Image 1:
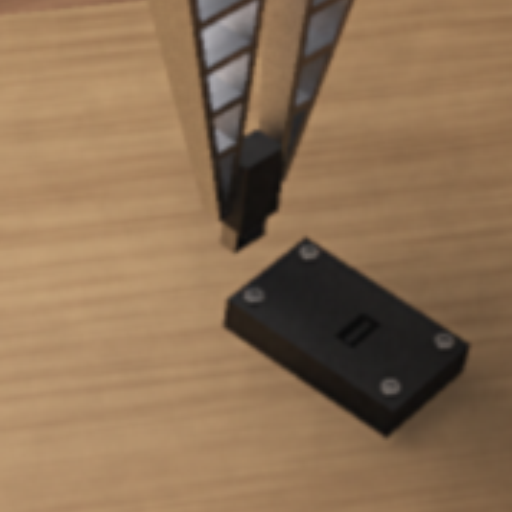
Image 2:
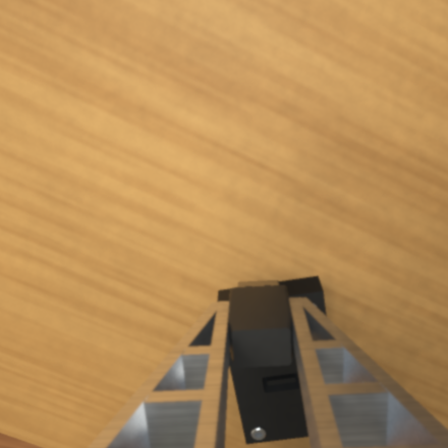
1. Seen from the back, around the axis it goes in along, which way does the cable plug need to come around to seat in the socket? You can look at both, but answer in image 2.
Counterclockwise
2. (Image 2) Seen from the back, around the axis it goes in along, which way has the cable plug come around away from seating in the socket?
Clockwise
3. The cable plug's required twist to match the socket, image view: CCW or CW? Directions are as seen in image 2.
CCW
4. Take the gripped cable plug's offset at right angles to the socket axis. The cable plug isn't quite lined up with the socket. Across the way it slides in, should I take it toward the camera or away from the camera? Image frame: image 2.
away
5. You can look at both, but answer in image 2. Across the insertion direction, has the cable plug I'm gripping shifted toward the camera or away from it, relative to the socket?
It has shifted toward the camera.
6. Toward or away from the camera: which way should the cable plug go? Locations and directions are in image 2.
Away from the camera
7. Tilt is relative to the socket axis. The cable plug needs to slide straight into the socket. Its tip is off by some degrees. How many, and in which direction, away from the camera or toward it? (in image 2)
3 degrees, away from the camera.
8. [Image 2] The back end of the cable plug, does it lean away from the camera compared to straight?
No
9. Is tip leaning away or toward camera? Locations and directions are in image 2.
away
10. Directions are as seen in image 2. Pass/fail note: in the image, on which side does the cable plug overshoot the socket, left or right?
Left
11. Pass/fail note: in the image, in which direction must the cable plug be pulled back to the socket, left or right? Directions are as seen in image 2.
Right
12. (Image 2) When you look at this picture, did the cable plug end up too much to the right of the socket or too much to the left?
left
